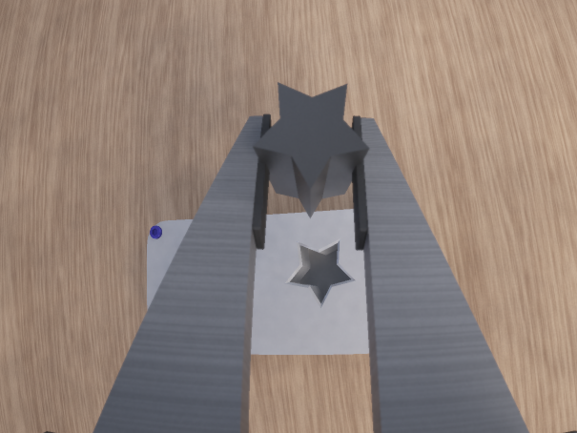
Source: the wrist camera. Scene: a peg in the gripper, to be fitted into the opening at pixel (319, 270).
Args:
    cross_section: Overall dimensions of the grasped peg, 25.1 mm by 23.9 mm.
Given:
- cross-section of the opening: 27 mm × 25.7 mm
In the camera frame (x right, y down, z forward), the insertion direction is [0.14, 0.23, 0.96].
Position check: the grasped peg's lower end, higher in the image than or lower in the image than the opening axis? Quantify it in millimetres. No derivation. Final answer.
higher, 30.5 mm

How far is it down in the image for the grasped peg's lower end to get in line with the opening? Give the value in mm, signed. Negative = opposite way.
+30.5
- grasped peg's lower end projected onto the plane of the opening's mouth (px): (327, 199)

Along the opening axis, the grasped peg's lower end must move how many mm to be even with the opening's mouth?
Can't tell exactly from nearly end-on: about 31 to 52 mm. A side view would settle it.

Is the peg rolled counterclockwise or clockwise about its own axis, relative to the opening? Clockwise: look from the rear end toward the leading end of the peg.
clockwise

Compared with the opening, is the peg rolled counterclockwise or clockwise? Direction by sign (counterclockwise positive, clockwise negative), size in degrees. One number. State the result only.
-3
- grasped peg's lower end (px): (310, 182)
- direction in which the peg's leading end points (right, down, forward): [-0.09, 0.17, 0.98]

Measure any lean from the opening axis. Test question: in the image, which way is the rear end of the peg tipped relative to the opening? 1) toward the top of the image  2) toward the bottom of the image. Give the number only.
2

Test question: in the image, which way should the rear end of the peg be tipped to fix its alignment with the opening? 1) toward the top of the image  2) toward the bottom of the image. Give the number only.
1

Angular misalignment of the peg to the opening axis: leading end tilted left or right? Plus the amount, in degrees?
left, 13°

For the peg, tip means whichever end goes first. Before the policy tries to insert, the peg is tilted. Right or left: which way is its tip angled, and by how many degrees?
Left, 13 degrees
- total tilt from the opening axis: 14°
